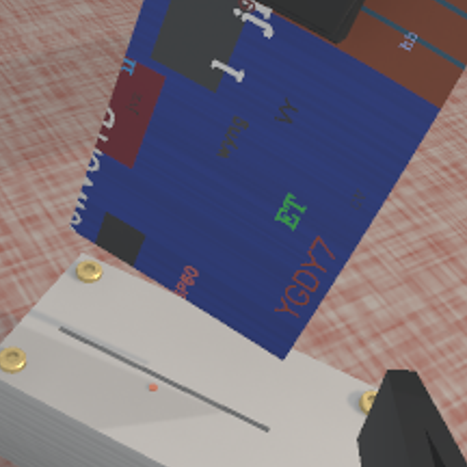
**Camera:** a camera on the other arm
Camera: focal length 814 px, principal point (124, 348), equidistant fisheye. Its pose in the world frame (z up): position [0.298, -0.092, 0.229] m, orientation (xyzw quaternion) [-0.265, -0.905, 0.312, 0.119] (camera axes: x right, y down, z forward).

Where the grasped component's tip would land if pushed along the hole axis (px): (166, 354)
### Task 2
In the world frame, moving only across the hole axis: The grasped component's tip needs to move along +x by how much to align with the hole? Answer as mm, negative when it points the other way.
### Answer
4.9
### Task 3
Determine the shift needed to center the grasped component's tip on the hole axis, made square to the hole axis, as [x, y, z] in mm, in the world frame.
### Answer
[4.9, 4.8, 0.0]
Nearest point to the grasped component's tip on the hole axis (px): (169, 316)
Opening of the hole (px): (160, 377)
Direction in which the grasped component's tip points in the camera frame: [-0.28, 0.63, 0.72]
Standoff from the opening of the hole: 21.0 mm
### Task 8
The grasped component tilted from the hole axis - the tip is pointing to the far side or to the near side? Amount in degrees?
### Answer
Near side, 4°
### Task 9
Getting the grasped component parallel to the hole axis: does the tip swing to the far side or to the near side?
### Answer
Far side
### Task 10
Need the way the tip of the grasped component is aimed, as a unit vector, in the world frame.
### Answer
[0.21, -0.09, -0.97]
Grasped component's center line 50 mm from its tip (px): (265, 97)
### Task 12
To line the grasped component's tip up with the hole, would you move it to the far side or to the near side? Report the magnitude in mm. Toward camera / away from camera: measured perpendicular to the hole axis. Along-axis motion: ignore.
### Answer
Near side, 6.9 mm
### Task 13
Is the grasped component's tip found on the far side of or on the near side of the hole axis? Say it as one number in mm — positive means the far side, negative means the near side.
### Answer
6.9
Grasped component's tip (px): (174, 292)
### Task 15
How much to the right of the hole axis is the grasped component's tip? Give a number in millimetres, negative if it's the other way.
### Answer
0.5
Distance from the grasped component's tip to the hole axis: 6.9 mm
